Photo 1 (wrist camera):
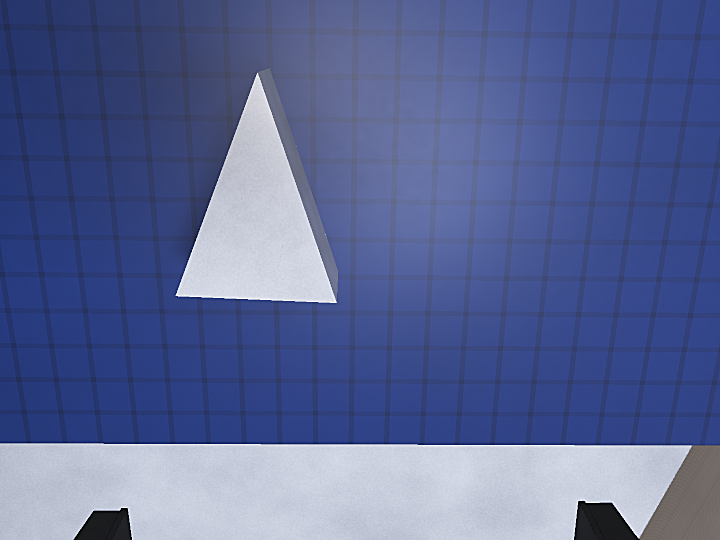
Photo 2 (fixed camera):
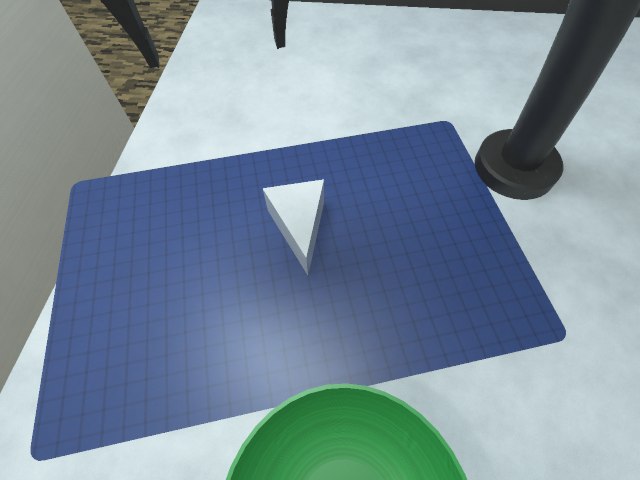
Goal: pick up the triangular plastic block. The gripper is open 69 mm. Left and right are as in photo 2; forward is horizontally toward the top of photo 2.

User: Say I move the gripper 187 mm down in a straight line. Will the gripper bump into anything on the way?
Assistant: Yes.
